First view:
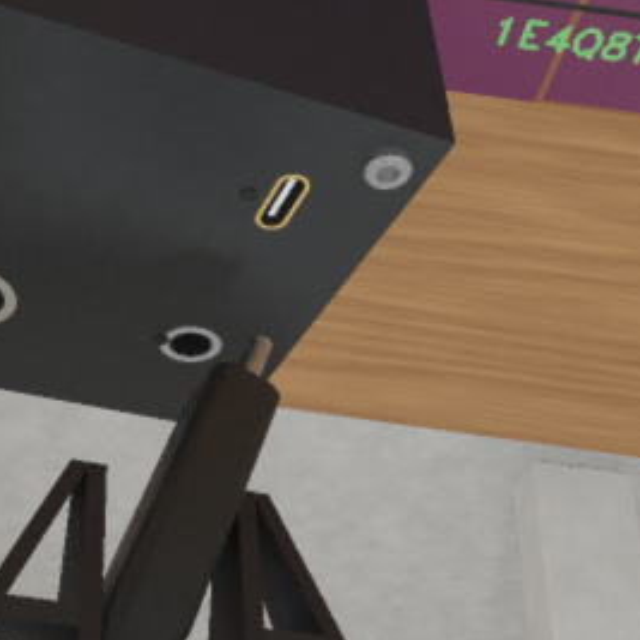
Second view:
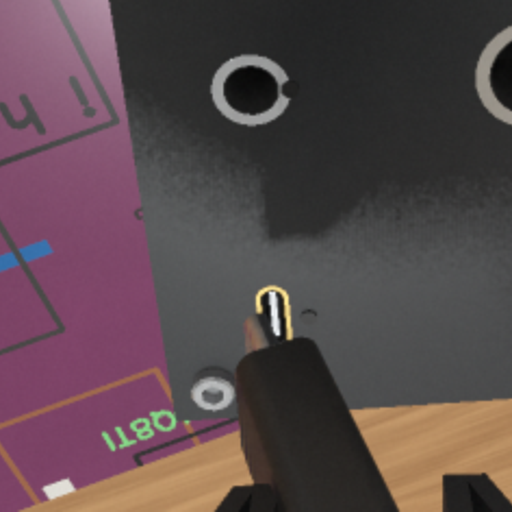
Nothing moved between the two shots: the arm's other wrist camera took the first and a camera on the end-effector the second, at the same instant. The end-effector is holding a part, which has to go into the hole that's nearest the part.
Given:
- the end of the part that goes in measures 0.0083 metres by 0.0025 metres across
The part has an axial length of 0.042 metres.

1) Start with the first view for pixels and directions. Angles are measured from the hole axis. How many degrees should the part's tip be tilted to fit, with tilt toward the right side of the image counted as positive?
-19°
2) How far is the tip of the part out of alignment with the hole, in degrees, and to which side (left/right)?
19 degrees, right
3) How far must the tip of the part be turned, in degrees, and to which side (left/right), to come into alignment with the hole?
19 degrees, left
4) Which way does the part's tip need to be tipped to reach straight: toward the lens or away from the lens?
Toward the lens, by 9°.
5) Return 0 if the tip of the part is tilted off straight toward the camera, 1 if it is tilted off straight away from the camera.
1
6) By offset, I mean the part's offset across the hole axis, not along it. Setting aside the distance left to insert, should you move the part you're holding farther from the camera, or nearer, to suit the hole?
Nearer
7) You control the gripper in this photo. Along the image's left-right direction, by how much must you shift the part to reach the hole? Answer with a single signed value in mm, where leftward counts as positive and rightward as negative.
-4.2 mm
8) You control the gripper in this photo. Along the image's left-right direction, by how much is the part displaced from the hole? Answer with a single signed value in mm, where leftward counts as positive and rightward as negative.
+4.2 mm
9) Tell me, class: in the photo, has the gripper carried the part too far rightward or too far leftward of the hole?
It has carried it too far leftward.
